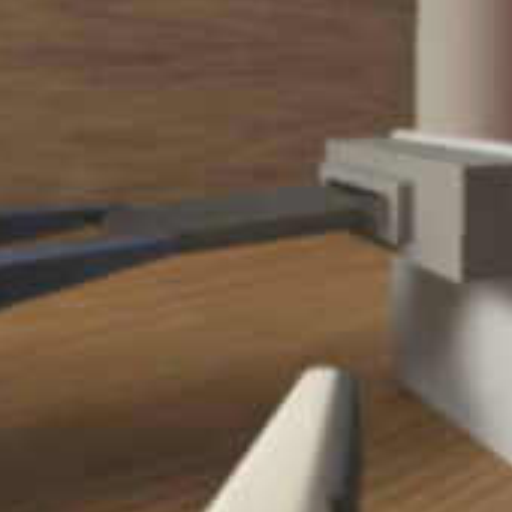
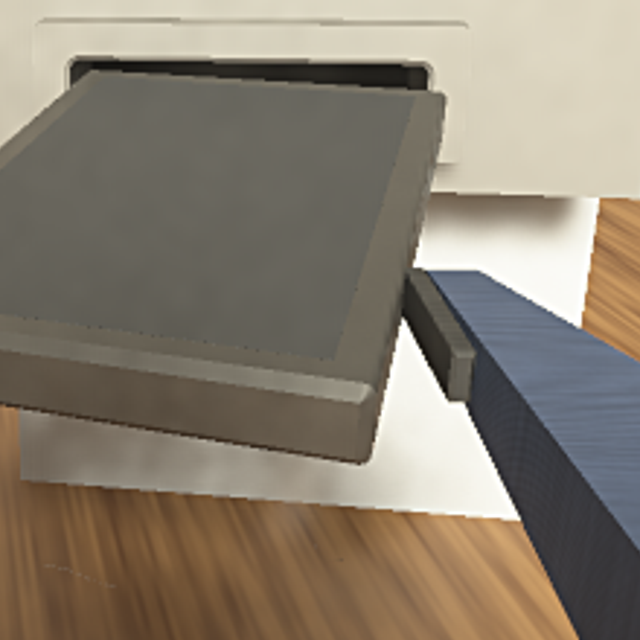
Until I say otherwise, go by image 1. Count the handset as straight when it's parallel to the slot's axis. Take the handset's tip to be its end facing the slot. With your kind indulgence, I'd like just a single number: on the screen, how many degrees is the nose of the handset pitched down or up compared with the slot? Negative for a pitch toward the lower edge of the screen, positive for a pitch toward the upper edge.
+3°

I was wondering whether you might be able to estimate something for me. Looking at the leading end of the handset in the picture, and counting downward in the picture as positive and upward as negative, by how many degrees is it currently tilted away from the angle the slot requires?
-3°

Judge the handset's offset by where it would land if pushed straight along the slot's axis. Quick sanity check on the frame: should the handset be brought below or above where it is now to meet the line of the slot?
Above

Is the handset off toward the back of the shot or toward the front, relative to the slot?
Toward the front

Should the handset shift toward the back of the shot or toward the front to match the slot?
Toward the back

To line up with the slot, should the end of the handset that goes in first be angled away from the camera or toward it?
away
